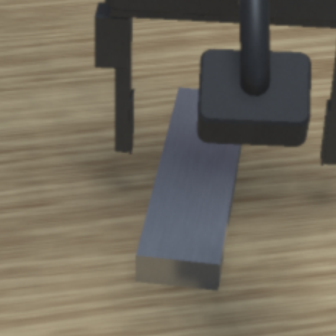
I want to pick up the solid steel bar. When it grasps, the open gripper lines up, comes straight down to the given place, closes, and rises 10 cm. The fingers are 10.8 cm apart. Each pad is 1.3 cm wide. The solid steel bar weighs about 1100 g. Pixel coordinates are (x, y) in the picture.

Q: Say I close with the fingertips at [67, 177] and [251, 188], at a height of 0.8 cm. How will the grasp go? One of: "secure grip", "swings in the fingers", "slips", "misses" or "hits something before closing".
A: secure grip
